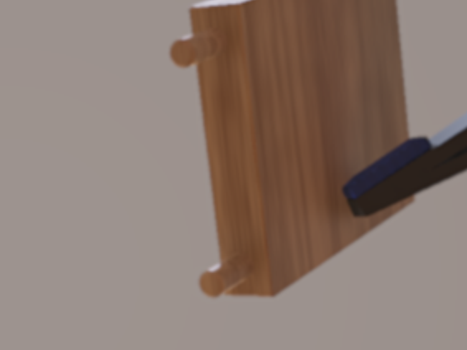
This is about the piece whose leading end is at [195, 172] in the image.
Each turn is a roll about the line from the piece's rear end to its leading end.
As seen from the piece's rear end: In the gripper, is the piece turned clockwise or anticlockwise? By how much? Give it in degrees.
Anticlockwise, 26 degrees
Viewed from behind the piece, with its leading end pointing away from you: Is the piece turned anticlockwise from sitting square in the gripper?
Yes
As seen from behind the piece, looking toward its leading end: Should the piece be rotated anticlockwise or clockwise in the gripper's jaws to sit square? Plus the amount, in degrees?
Clockwise, 26 degrees
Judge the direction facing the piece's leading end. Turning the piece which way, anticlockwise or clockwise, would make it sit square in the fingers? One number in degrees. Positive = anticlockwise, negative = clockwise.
26
